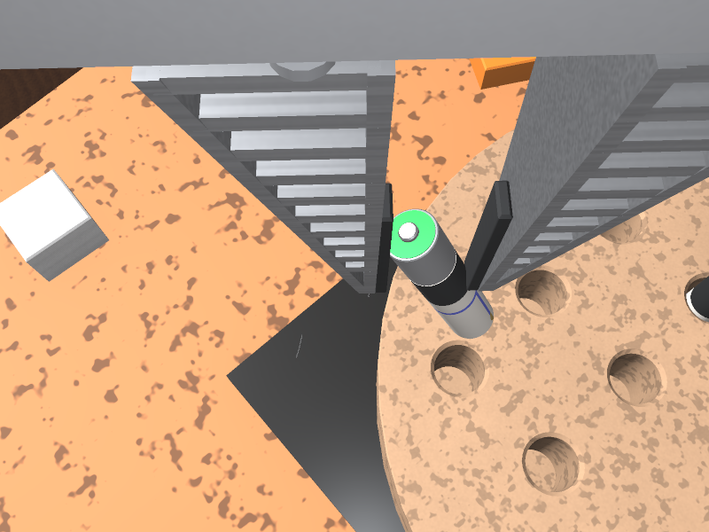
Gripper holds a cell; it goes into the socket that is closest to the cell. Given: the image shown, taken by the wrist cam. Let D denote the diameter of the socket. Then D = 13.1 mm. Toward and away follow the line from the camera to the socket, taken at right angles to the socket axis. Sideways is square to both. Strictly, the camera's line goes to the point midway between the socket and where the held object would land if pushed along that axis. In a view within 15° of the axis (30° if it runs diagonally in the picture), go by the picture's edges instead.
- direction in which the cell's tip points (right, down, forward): [0.39, 0.40, 0.83]
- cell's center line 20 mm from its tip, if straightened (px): [485, 285]
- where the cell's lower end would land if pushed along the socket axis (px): [459, 344]
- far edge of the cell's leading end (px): [479, 298]
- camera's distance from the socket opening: 17.8 cm
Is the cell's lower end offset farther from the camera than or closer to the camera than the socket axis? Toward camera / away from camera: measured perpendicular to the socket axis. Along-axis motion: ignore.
farther
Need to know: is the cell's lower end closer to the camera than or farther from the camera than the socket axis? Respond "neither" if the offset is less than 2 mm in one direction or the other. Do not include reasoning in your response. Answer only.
farther
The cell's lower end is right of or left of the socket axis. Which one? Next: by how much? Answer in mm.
2.8 mm left
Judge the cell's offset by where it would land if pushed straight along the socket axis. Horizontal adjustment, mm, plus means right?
2.8 mm
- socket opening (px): [459, 368]
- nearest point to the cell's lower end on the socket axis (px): [472, 343]
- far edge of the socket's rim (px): [470, 346]
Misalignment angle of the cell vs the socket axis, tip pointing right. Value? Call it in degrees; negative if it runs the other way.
+21
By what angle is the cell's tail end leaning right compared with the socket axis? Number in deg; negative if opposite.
-21
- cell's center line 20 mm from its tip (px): [447, 284]
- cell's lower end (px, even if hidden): [471, 317]
